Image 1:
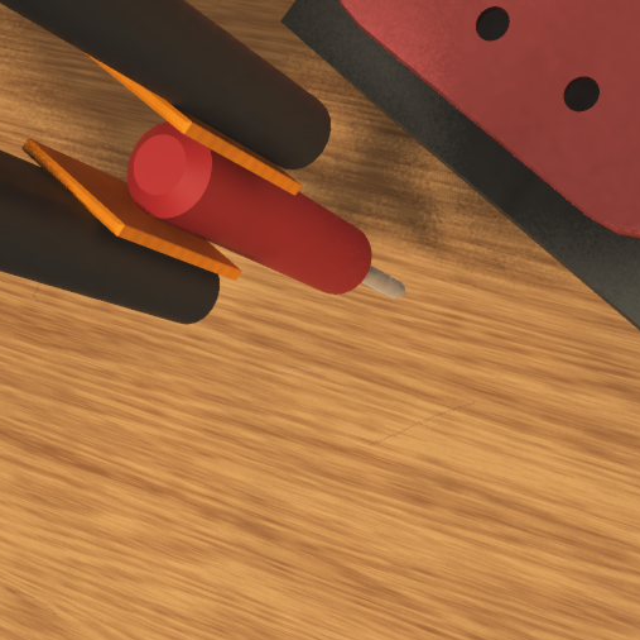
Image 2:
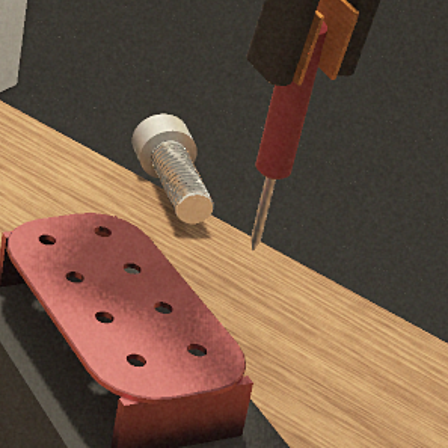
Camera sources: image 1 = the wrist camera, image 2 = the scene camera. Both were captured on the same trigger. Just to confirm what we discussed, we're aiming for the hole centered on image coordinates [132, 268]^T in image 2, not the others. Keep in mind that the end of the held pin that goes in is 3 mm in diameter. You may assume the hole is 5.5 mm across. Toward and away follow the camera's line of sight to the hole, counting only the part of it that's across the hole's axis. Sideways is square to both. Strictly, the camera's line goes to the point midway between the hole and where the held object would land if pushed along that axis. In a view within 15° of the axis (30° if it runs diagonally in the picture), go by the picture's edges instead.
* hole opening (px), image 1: (581,94)
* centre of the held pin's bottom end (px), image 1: (404,294)
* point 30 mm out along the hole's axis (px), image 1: (553,35)
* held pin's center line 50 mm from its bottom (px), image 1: (289,233)
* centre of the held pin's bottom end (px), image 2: (252,250)
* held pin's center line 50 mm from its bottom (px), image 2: (285,119)
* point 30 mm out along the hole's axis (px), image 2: (145,186)
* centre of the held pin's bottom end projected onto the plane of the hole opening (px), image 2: (252,251)
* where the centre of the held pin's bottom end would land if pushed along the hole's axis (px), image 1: (404,294)
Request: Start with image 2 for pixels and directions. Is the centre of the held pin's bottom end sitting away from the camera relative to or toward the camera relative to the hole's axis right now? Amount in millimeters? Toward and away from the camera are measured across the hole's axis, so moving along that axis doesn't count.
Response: away, 23.8 mm
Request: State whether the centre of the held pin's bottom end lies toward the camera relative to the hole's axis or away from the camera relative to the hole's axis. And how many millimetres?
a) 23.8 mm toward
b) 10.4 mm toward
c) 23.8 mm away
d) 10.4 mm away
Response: c
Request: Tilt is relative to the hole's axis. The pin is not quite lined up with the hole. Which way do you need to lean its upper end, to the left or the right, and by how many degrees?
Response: To the left, 1.7°
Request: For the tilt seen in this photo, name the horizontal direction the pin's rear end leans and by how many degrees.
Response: Right, 1.7°
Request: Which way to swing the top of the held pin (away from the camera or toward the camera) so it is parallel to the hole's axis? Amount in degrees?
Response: away, 3.5°
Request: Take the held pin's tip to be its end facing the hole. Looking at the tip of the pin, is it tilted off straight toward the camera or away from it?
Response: Away
